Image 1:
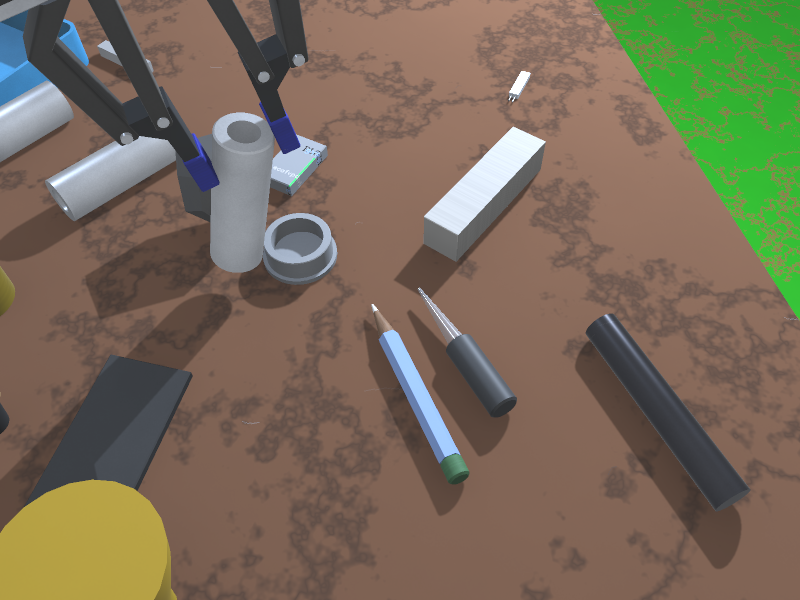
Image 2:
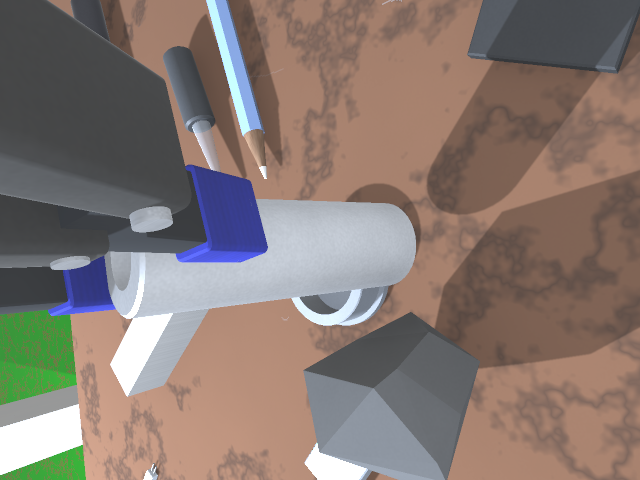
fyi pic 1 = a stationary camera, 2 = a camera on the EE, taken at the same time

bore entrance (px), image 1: (297, 237)
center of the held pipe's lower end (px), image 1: (236, 252)
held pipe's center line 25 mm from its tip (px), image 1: (238, 219)
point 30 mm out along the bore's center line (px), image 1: (289, 197)
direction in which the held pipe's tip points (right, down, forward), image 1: [-0.21, 0.59, 0.78]
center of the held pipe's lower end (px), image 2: (383, 244)
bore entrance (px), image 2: (321, 277)
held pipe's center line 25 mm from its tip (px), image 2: (323, 247)
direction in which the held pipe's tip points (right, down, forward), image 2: [0.77, -0.03, 0.64]
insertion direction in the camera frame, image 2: [0.60, -0.04, 0.80]
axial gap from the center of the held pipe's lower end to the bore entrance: 5.6 mm
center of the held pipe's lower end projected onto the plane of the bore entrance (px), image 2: (392, 243)
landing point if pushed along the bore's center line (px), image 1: (238, 259)

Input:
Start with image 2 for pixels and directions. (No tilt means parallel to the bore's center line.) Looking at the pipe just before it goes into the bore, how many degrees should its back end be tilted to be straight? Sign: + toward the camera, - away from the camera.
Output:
+13°

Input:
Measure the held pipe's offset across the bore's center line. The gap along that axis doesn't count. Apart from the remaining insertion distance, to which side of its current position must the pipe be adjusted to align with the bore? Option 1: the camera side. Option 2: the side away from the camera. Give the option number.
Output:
2

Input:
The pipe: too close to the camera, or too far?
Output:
Too close

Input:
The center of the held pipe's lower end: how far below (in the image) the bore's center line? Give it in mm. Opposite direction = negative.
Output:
-8.6

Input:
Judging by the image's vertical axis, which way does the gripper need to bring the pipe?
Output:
Down

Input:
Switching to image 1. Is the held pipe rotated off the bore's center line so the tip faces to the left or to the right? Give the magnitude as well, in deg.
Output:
13 degrees left

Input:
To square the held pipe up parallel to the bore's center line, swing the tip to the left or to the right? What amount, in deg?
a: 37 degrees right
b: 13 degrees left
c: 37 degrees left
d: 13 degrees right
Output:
d
